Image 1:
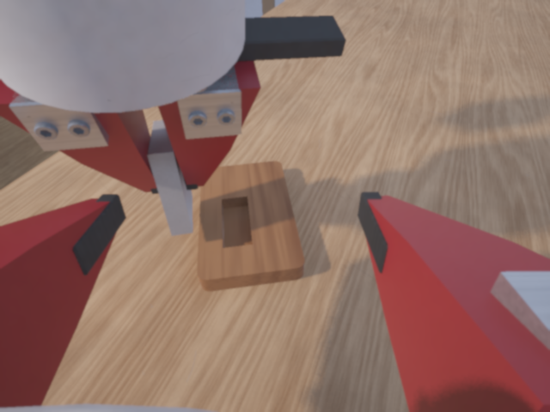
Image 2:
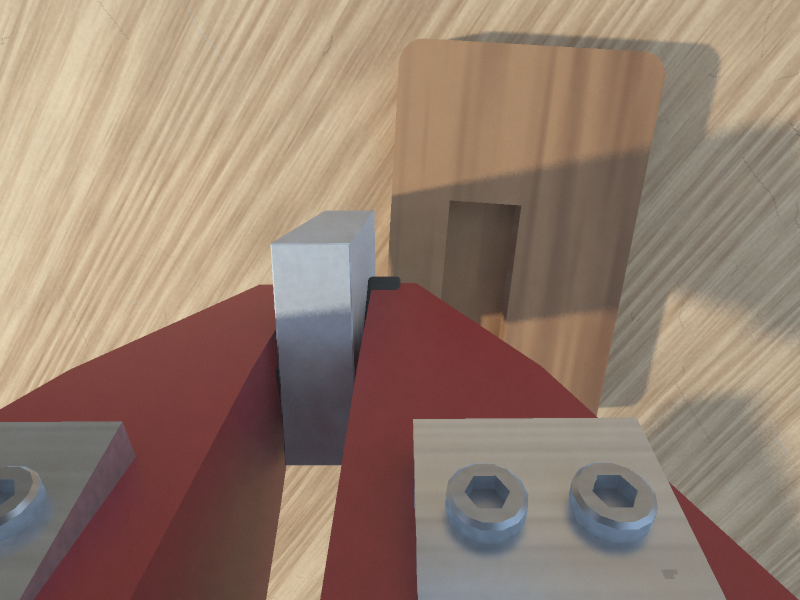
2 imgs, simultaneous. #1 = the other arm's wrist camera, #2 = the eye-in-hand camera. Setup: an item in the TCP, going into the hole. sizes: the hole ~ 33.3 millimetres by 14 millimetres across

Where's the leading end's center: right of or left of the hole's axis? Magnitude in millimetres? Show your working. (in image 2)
Leading end at (351, 284), hole at (476, 283)
Gap along the axis ≈ 8.2 mm
Pushed straight in, it lands at (357, 272)
Its miss has a component of 119.4 px left
Scale that way ≈ 4.85 px/mm
Offset = 119.4 / 4.85 = 24.6 mm
Final answer: left, 24.6 mm
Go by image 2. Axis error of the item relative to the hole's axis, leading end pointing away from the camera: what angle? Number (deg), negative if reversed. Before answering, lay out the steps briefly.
Leading end at (351, 284)
30 mm back along its center line: (329, 331)
If it were straight, that would be at (322, 348)
The difference has a component of 17.8 px closer to the camera
At about 6.43 px/mm, that's 17.8 / 6.43 = 2.8 mm
Its rear end leans asin(2.8 / 30) = 5° that way, so its leading end points farther from the camera
Final answer: +5
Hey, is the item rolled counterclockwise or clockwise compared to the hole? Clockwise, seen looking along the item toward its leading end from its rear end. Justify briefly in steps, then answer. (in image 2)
Across its leading end, its midline runs from (328, 284) to (375, 284)
Matched to the hole, that would run from (328, 283) to (375, 286)
So it's rolled about 4° counterclockwise
Final answer: counterclockwise
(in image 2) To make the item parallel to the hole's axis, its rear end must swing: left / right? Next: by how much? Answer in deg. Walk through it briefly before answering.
Leading end at (351, 284)
30 mm back along its center line: (329, 331)
If it were straight, that would be at (322, 348)
The difference has a component of 6.3 px right
At about 7.0 px/mm, that's 6.3 / 7.0 = 0.9 mm
Its rear end leans asin(0.9 / 30) = 2° that way, so its leading end points left
Final answer: left, 2 degrees
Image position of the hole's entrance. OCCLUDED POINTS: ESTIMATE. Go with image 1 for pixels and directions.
(236, 220)
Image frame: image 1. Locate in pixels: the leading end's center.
(182, 214)
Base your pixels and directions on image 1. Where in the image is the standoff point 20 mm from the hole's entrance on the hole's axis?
(231, 191)
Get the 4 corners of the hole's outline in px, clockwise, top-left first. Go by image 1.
(221, 199), (247, 196), (252, 244), (222, 248)
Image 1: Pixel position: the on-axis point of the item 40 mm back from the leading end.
(163, 139)
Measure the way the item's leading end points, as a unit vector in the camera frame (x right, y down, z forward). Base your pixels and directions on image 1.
[0.01, 0.77, 0.64]
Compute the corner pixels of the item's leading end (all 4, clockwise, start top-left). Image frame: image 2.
(324, 210), (374, 210), (377, 354), (331, 354)
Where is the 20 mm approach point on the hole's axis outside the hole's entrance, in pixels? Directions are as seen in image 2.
(484, 318)
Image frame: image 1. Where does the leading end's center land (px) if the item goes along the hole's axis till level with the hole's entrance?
(186, 225)
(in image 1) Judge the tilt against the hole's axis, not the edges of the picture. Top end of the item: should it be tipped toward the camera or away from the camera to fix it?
toward
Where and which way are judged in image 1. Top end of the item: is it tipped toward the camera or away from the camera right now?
away
